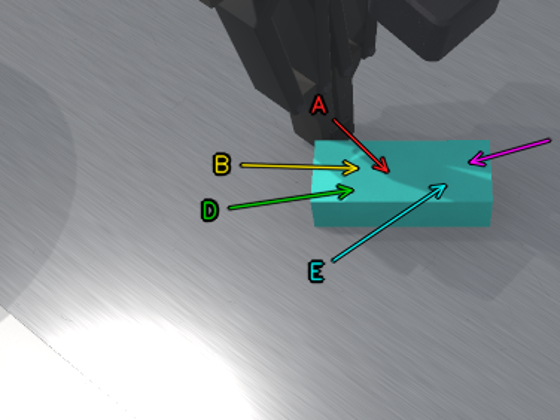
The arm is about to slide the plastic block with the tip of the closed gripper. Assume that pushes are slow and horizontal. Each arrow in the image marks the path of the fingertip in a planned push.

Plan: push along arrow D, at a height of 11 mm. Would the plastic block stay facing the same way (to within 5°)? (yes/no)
yes
